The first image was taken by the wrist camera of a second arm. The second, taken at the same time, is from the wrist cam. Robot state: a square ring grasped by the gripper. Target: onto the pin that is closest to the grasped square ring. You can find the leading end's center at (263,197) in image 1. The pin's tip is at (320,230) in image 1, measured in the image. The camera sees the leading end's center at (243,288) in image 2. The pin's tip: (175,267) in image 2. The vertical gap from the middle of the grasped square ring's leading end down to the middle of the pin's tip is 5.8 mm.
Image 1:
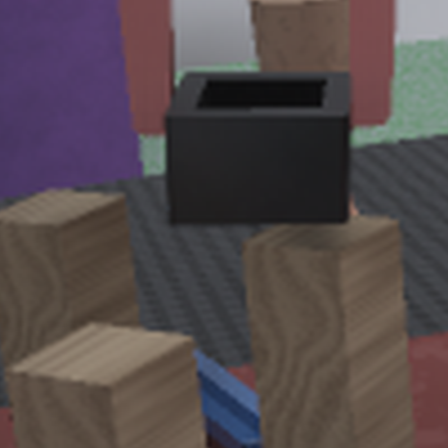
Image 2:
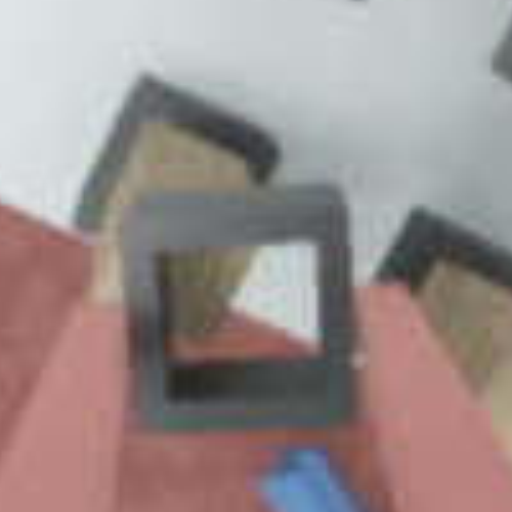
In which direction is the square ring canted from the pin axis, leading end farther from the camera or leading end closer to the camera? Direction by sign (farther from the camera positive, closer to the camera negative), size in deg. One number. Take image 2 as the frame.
+2.5

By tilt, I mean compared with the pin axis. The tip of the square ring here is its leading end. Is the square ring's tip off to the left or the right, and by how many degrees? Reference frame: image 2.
The right, 4.0°

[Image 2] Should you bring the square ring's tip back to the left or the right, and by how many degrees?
The left, 4.0°

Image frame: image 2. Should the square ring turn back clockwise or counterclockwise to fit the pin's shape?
clockwise

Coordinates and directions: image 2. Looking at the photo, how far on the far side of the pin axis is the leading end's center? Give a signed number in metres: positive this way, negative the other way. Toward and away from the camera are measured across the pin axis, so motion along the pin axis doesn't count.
+0.002
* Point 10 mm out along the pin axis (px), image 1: (316,171)
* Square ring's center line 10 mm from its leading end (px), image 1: (262,138)
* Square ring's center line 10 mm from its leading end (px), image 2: (241,308)
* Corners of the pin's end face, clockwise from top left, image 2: (143,180), (265,237), (206,351), (87,297)
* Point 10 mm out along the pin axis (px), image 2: (175,288)
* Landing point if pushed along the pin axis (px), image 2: (241,276)
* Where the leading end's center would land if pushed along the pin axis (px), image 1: (266,231)
